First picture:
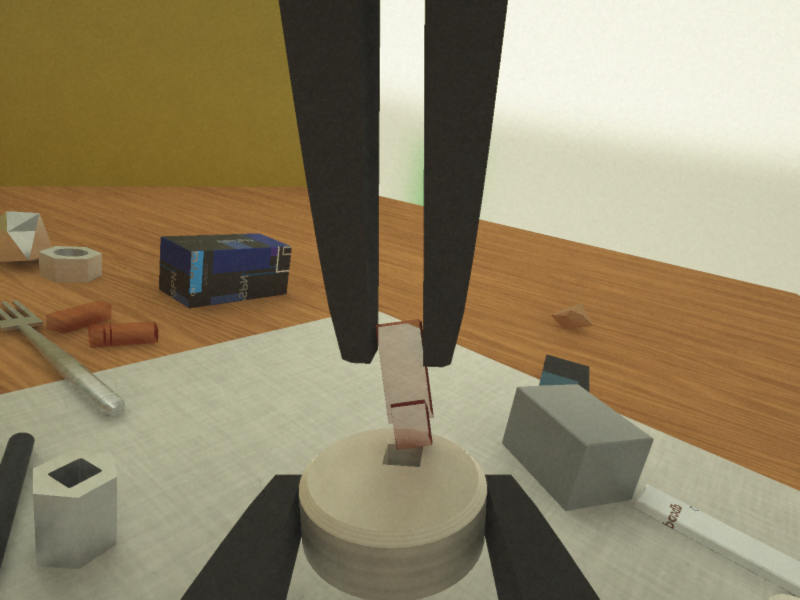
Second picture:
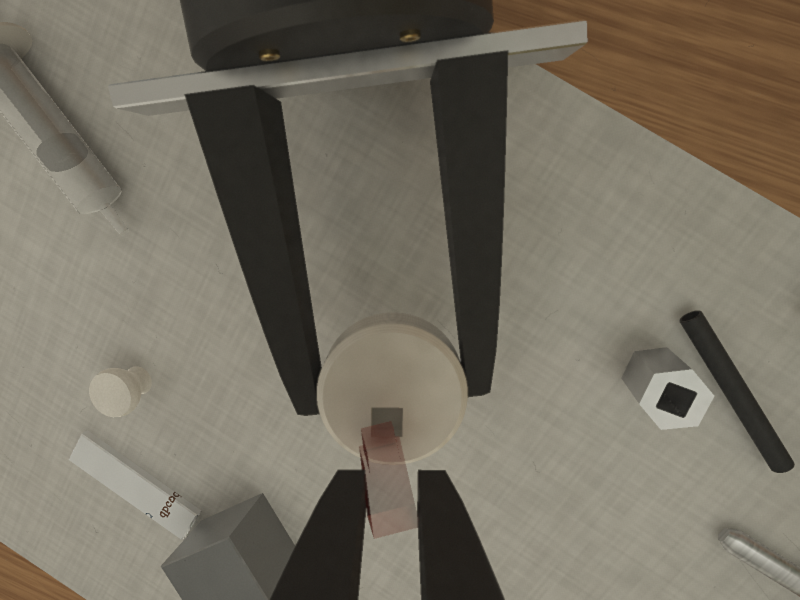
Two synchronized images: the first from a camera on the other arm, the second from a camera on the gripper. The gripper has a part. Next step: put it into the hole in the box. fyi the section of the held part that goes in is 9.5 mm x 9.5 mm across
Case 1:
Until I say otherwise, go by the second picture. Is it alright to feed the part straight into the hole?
No. Swing the part's back end 10° left and 11° to the near side, pivoting on its leading end. Twist it 12° clockwise, as seen from its back end. Move the part 2 mm right and 4 mm to the near side. Then slide it straight in.

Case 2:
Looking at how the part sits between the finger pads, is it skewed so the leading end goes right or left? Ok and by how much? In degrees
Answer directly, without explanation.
9° left

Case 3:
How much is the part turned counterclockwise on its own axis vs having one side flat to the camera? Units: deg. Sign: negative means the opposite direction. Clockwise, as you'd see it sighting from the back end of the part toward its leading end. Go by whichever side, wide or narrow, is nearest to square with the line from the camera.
3

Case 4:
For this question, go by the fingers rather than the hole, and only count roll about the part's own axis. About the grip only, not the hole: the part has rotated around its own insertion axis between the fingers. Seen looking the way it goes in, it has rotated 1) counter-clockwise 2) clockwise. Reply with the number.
1

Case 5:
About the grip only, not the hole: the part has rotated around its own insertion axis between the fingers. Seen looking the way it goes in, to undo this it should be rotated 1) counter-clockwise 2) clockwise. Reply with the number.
2

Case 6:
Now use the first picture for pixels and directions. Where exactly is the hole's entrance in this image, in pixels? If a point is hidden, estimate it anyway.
(403,455)

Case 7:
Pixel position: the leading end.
(413,442)

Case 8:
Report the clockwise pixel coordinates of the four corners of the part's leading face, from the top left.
(395,439), (428,434), (431,445), (397,450)

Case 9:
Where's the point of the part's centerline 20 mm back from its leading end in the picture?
(403,368)

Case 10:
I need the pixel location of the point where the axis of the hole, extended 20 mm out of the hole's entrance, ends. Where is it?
(403,384)

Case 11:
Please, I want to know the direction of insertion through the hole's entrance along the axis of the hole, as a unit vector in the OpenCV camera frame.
[0.00, 0.96, 0.27]

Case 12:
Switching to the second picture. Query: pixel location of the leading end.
(379,436)

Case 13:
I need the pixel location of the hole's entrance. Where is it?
(386,422)

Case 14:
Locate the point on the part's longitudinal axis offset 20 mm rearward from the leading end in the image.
(387,484)

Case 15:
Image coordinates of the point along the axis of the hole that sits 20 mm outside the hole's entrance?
(384,456)

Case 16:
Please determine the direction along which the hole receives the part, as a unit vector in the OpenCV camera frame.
[0.00, -0.21, 0.98]

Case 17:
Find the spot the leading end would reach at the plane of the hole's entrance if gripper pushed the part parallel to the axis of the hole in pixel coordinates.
(379,433)

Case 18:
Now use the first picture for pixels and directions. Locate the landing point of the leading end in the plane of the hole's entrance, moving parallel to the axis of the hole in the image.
(413,447)

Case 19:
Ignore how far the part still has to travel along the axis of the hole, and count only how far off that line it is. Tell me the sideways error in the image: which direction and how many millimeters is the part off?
Right, 3 mm

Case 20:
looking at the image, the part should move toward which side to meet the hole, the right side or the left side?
the left side

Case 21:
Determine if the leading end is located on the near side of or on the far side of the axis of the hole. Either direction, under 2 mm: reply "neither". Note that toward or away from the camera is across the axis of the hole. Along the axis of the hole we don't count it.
Far side

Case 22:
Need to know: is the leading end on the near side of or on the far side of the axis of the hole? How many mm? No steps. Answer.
3 mm to the far side
